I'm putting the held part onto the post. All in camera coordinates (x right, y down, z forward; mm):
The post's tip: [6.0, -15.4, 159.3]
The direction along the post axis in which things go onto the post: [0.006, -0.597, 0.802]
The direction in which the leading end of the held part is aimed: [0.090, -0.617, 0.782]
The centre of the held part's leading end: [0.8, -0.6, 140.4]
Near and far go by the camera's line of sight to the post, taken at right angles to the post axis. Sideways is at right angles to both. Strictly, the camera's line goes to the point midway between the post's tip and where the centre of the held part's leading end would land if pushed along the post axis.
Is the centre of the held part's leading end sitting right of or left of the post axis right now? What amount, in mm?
5.1 mm left
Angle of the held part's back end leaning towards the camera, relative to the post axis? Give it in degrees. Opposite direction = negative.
-1
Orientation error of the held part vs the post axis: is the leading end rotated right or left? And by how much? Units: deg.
5° right
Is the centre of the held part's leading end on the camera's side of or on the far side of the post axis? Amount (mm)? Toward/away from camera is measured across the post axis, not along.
0.5 mm to the far side
